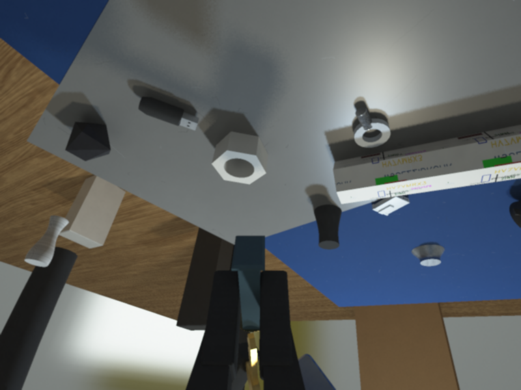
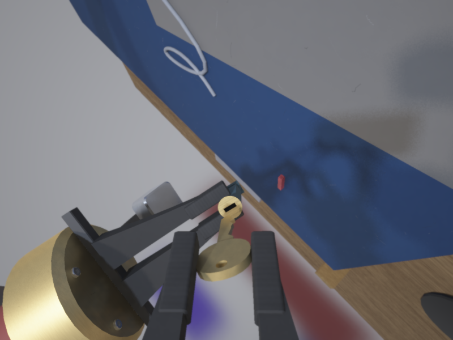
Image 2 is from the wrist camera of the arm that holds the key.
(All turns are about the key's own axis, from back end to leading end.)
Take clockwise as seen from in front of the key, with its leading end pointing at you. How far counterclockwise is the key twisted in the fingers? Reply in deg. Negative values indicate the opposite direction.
-16

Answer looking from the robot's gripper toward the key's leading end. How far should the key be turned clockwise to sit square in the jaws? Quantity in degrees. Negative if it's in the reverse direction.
16

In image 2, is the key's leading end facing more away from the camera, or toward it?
away

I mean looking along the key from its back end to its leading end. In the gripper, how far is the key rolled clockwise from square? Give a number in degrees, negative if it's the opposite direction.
-16
